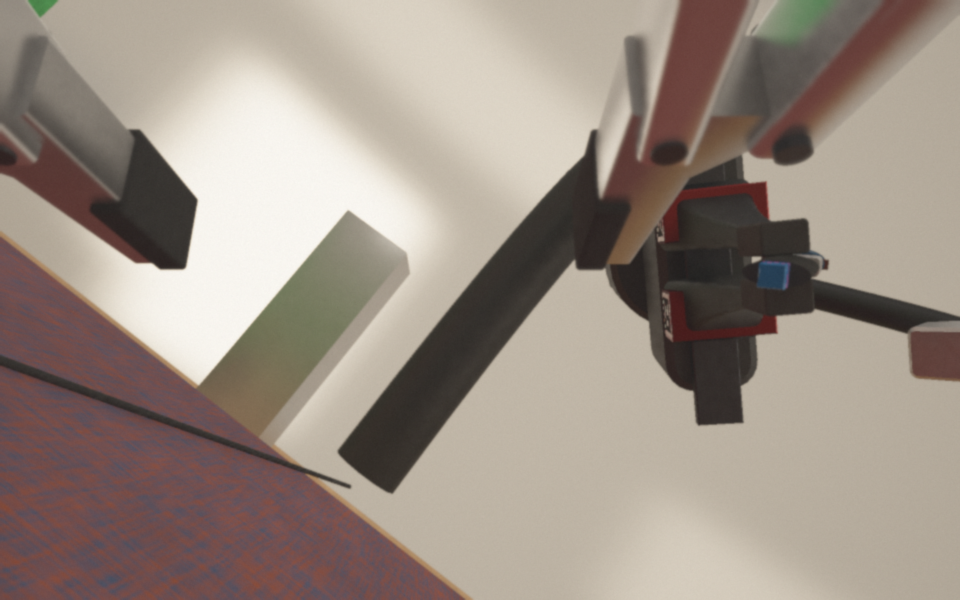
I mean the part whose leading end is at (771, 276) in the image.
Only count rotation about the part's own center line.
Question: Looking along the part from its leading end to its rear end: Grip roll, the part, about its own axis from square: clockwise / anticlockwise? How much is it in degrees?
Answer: 9.4 deg clockwise
